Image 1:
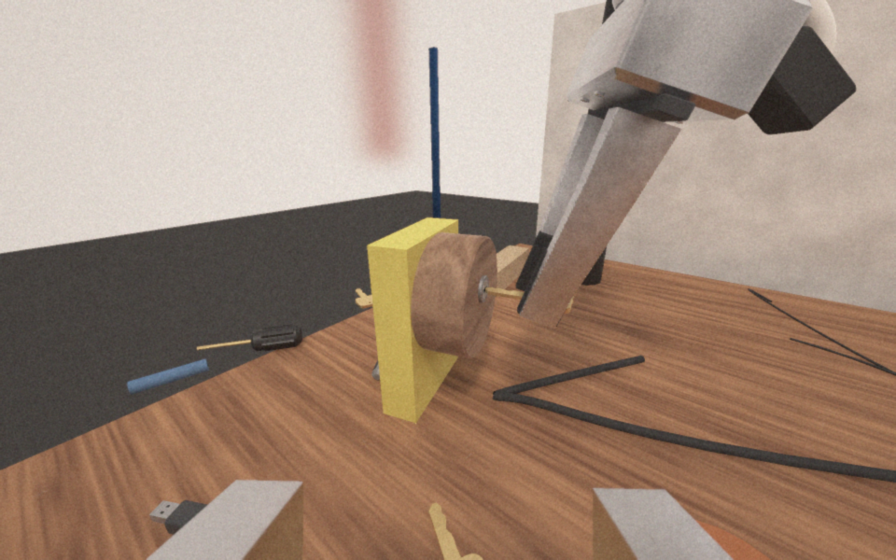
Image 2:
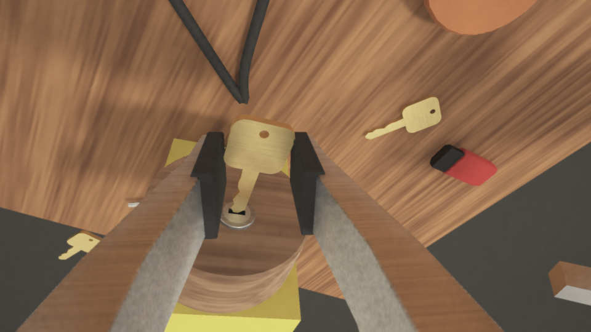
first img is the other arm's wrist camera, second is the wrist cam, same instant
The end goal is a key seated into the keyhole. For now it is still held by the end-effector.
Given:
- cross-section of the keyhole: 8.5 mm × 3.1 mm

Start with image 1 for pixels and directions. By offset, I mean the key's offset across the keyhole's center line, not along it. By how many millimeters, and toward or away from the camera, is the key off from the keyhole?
0.9 mm away from the camera.
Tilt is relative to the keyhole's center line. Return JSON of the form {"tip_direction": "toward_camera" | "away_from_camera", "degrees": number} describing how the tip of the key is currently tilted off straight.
{"tip_direction": "away_from_camera", "degrees": 3}
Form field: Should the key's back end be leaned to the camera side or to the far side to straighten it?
The back end should be leaned 3° to the far side.
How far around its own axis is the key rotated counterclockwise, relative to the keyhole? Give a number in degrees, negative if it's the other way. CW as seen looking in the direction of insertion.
1
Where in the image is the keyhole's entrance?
(485, 289)
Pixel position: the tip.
(485, 289)
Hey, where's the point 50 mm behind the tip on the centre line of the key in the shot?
(560, 301)
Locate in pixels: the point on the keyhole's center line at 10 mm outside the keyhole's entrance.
(499, 291)
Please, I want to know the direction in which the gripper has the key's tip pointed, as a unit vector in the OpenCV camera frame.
[-0.91, -0.14, 0.39]
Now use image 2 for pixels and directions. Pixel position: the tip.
(235, 210)
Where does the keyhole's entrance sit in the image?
(236, 211)
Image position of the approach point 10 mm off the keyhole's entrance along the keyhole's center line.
(240, 198)
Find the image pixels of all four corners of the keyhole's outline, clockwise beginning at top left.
(228, 208), (245, 210), (245, 215), (228, 213)
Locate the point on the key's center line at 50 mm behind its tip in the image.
(263, 134)
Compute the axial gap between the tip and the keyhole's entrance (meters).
0.0002 m
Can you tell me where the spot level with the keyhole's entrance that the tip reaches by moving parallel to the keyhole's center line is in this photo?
(235, 210)
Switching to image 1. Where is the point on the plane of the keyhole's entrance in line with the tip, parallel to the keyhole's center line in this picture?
(485, 289)
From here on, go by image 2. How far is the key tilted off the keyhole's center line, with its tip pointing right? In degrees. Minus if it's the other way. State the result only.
-3
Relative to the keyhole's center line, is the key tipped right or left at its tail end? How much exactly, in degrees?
right, 3°
